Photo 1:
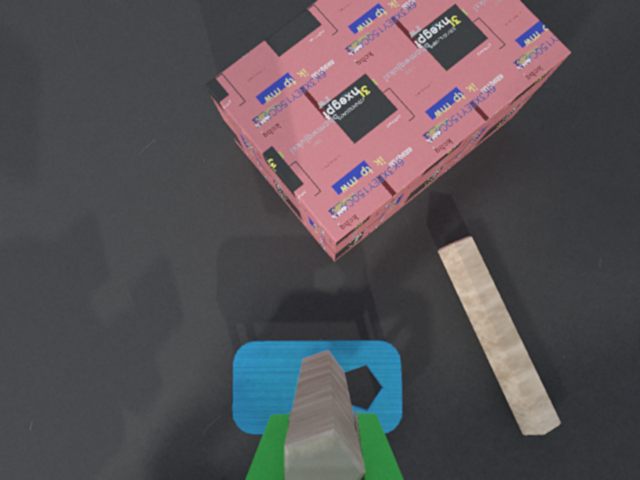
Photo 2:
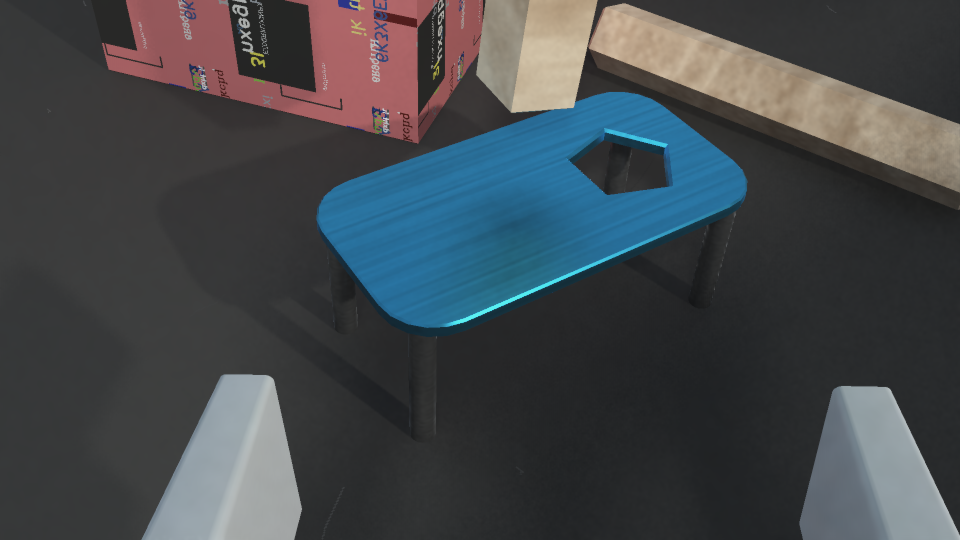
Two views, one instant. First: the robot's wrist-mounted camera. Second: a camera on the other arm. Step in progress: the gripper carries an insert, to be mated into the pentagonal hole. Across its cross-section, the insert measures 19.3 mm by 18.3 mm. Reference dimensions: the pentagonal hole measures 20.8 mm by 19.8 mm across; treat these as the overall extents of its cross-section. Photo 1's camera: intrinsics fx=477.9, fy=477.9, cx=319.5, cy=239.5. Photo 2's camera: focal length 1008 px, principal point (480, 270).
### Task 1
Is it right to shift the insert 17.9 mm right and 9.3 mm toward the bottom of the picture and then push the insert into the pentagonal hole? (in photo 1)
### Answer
No. Swing the insert's tail end 6° toward the top of the picture, pivoting on its tip. Then make that move, and push it straight in.
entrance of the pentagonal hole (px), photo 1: (359, 387)
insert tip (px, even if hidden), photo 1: (321, 371)
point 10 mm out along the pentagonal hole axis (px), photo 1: (361, 390)
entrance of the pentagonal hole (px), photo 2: (623, 161)
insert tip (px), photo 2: (529, 85)
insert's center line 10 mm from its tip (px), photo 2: (537, 41)
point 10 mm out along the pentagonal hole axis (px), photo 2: (630, 120)
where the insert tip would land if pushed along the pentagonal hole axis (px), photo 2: (523, 163)
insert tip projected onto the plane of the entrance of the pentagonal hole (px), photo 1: (322, 367)
